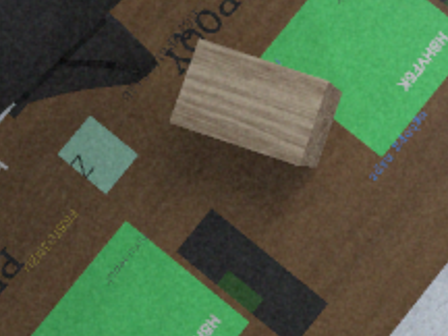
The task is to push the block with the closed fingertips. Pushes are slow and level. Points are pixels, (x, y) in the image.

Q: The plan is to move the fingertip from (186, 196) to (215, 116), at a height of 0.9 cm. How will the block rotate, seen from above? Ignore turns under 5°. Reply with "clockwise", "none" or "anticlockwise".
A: clockwise
